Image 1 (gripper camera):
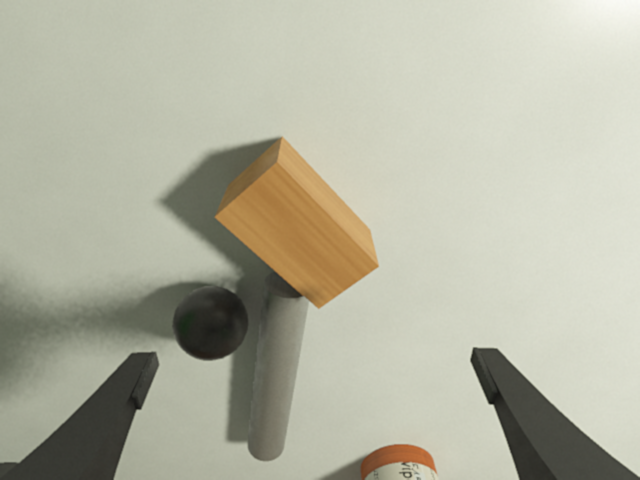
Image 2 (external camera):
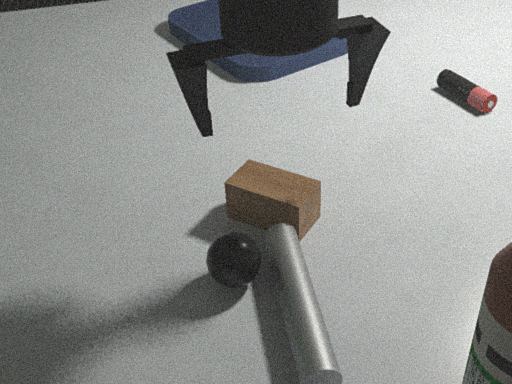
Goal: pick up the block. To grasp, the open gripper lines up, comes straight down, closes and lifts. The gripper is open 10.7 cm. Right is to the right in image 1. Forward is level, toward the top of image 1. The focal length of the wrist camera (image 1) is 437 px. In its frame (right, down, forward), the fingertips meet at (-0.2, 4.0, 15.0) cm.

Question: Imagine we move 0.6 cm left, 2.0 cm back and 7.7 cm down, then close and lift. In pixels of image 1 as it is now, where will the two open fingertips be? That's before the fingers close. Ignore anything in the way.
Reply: (199, 276) and (405, 274)

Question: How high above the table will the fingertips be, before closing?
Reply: 2.2 cm

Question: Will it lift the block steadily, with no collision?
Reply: No
